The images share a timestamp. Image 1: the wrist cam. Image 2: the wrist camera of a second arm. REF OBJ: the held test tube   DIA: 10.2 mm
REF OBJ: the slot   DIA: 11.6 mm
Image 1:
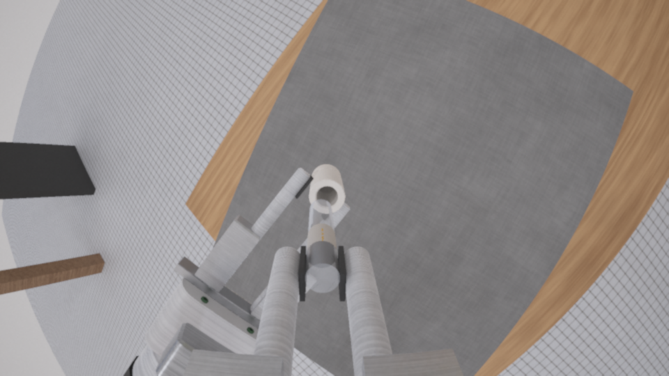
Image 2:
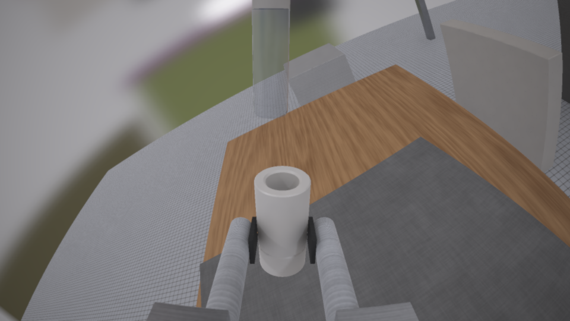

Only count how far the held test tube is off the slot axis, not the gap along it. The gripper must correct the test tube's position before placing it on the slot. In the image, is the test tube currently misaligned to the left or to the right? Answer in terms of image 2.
To the left

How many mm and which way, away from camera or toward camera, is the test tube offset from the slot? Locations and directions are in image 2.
1 mm toward the camera.

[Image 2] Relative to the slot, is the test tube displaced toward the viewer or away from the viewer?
Toward the viewer

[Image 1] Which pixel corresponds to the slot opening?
(327, 196)

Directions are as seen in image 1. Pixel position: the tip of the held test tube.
(320, 209)

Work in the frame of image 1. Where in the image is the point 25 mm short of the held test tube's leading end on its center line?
(321, 230)

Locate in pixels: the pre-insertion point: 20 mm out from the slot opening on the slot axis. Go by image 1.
(327, 209)

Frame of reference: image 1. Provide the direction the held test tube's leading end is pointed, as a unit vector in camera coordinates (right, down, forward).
[-0.04, -0.27, 0.96]

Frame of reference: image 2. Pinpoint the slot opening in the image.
(282, 179)

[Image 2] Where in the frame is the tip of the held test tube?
(270, 113)

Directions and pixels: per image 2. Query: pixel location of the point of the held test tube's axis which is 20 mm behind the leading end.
(270, 45)

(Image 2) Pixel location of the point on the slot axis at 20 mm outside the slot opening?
(282, 124)

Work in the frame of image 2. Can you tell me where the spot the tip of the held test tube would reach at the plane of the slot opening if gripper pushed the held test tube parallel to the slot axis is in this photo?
(272, 181)

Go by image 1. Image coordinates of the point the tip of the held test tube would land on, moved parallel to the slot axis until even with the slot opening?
(321, 194)

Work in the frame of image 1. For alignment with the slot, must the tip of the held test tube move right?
yes

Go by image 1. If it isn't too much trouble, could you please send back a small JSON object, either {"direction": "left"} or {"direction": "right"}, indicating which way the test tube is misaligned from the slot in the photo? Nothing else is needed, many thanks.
{"direction": "left"}
